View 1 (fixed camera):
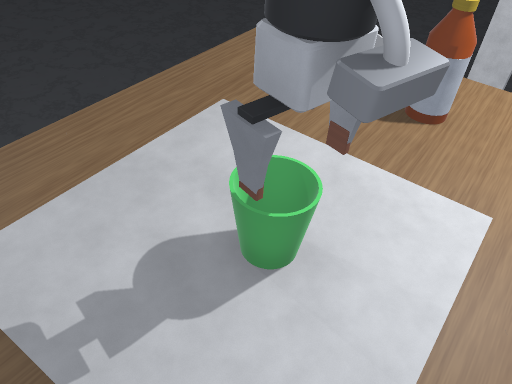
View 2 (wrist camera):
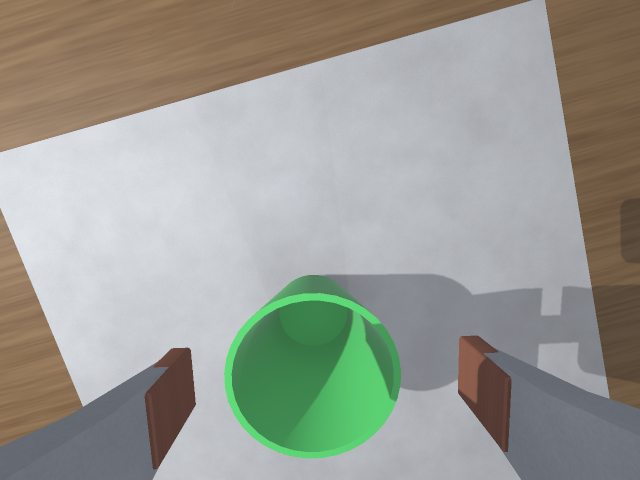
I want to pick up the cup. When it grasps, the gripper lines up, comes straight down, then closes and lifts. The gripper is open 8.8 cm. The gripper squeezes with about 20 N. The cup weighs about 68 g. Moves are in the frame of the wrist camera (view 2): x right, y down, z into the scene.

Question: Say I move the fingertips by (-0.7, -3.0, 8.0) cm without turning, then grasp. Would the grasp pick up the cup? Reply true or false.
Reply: false

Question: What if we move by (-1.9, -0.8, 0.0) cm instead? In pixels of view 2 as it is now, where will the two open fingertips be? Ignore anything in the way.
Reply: (135, 353) and (399, 341)

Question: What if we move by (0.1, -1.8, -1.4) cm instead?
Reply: (176, 336) and (485, 323)

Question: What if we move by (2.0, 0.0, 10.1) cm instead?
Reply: (289, 305) and (415, 300)

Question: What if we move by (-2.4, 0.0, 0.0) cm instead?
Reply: (122, 376) and (387, 365)
